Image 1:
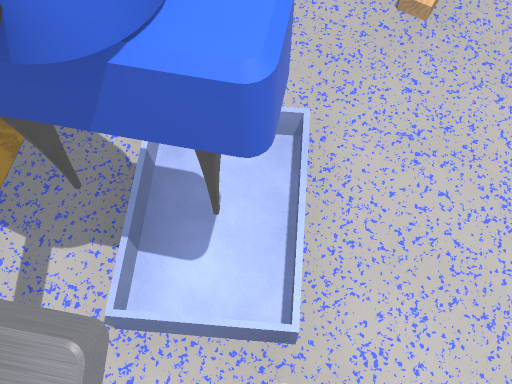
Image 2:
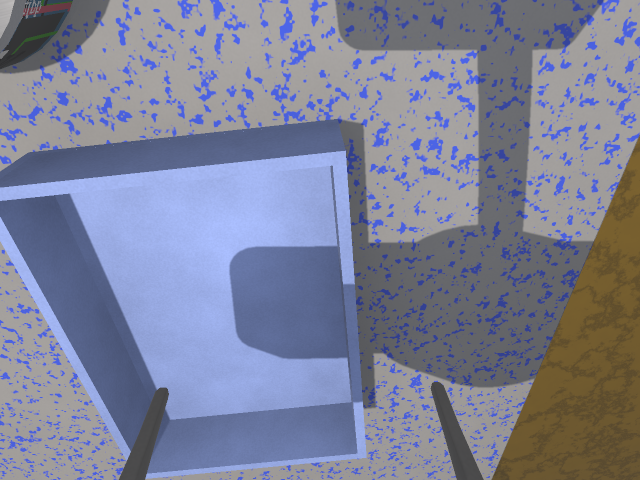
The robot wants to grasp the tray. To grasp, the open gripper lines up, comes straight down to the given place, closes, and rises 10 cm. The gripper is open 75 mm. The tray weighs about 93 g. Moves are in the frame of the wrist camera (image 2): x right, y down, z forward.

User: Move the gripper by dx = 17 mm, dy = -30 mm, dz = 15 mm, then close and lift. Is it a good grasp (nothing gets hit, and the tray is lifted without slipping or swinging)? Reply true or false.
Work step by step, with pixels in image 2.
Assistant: Open fingertips: (238, 278) and (472, 276)
Their height above the table: 36 mm
Way in: clear.
Between the pads: nothing. They close 5 mm short of it.
Answer: false

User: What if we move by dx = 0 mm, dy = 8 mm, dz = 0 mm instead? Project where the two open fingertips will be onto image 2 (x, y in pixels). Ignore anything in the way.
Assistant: (168, 420) and (431, 414)

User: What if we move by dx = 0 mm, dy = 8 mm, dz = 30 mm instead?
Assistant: (198, 385) and (409, 381)

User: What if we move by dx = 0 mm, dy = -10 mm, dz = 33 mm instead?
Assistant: (200, 332) and (408, 329)

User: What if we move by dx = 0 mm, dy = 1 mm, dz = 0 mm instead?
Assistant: (168, 394) and (431, 389)

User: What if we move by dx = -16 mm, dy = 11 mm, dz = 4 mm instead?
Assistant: (119, 424) and (375, 418)

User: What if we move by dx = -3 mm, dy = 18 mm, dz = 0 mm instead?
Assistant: (157, 456) and (421, 449)

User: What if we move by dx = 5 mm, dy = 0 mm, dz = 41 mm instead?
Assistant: (218, 353) and (415, 349)
